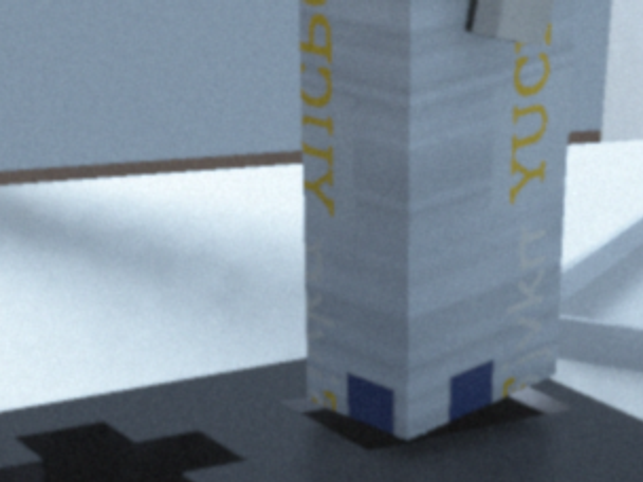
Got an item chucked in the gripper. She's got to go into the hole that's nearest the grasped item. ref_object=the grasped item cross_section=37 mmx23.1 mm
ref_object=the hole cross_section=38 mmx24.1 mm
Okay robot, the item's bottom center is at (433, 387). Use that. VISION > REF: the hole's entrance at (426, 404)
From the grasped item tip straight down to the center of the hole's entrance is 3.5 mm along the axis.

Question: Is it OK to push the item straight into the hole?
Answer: No. Tilt the item's top 5° away from the camera, pivoting on its bottom. Roll it 12° clockwise, as seen from its top. Move the item 0.0010 m left and 0.0013 m away from the camera. Then slide it straight in.
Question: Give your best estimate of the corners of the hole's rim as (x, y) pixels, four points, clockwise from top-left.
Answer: (295, 402), (475, 368), (558, 407), (371, 445)
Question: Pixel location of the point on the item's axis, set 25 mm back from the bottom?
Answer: (435, 245)
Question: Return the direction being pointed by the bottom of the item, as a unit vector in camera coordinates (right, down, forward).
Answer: [0.02, 0.86, 0.51]
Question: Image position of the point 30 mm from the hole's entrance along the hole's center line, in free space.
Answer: (433, 230)
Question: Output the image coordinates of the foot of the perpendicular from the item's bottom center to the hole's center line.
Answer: (427, 385)
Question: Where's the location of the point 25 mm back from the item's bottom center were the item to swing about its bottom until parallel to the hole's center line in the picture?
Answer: (439, 241)
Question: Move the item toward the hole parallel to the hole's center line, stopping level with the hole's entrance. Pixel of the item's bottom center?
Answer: (432, 407)
